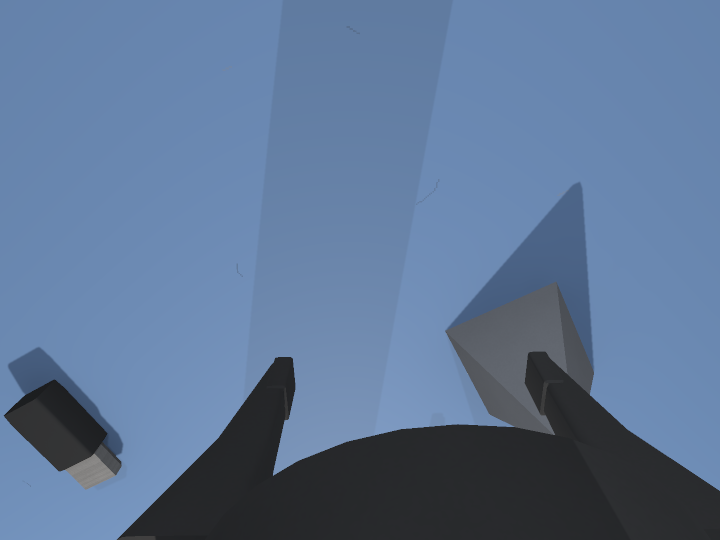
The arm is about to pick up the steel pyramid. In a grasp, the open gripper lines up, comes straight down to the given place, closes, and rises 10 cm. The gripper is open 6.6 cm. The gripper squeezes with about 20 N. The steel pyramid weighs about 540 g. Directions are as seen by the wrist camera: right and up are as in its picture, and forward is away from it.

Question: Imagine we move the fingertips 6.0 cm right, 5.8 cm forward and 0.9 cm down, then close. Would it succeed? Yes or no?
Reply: No
